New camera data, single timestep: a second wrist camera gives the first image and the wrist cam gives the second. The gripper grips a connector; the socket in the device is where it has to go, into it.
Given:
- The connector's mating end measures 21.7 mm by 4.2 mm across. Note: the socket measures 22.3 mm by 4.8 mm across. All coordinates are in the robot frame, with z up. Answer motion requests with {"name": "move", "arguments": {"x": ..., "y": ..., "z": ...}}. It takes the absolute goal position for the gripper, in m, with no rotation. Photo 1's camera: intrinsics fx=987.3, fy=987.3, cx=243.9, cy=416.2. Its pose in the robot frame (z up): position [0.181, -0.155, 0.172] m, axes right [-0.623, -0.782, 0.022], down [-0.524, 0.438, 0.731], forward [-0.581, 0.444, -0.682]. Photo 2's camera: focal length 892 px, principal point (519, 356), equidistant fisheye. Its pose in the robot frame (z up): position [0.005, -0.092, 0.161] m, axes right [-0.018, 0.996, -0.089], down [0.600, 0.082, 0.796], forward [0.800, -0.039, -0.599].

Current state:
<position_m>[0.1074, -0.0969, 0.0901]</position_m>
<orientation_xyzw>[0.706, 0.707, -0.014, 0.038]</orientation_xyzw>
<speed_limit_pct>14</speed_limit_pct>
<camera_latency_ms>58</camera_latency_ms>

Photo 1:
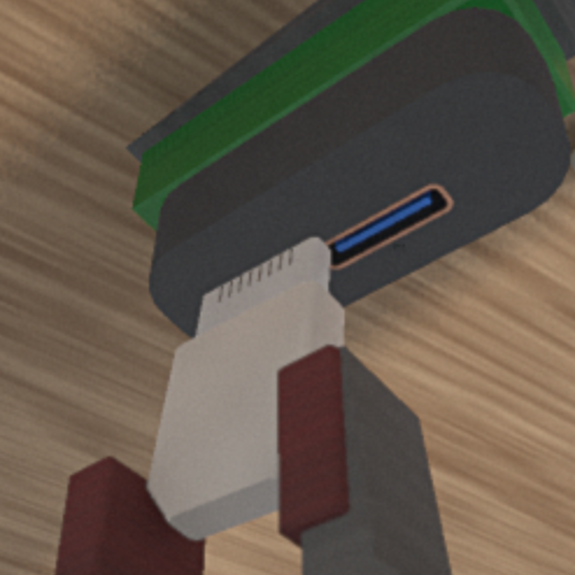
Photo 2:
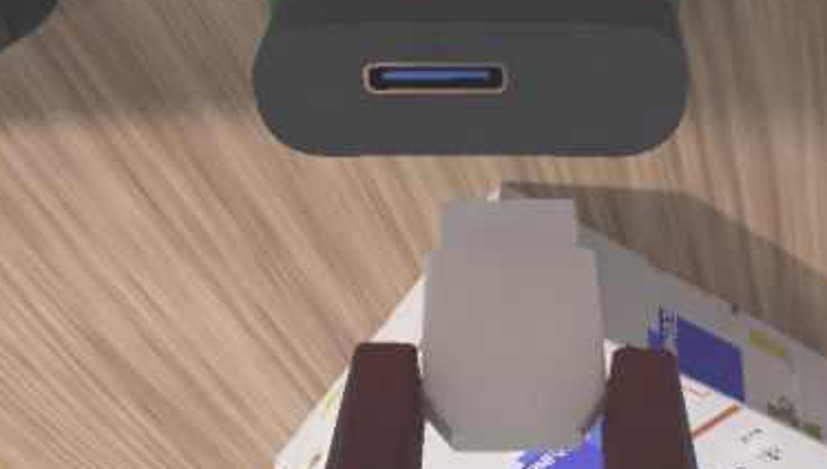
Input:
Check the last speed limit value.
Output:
14%
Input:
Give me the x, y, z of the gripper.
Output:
[0.1074, -0.0969, 0.0901]
